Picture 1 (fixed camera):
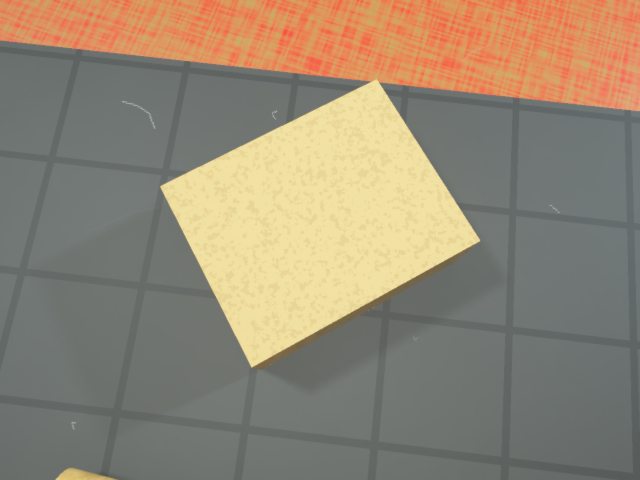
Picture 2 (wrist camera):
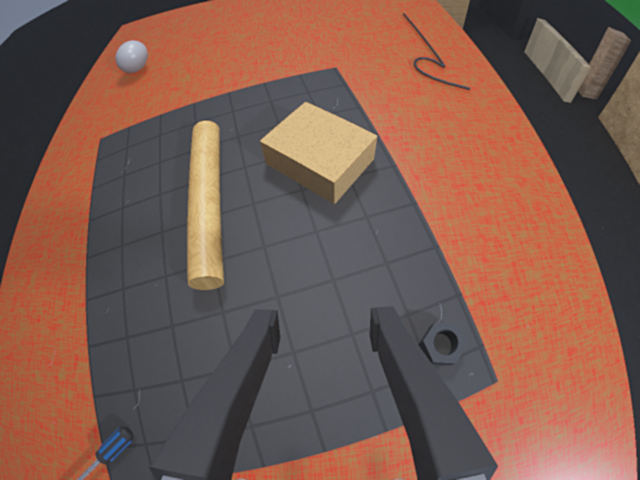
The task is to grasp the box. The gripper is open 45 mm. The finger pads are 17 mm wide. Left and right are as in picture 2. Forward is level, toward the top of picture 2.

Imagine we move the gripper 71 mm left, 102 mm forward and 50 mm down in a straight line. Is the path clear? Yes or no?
Yes
